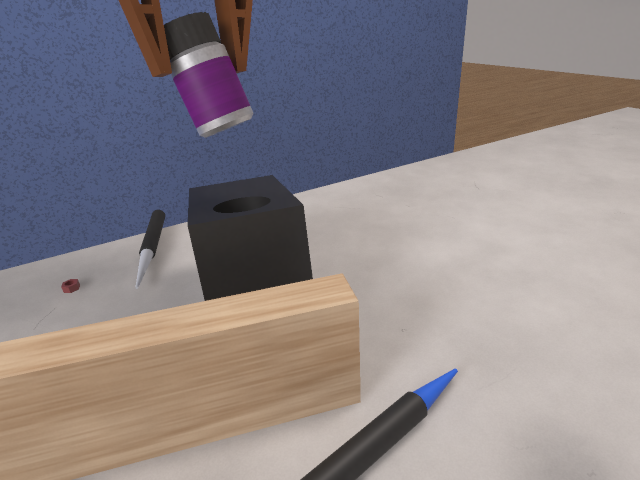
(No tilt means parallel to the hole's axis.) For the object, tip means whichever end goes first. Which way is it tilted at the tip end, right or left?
right

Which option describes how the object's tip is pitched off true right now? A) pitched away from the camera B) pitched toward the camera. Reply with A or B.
B

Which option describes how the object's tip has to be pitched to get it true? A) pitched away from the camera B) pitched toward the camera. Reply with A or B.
A
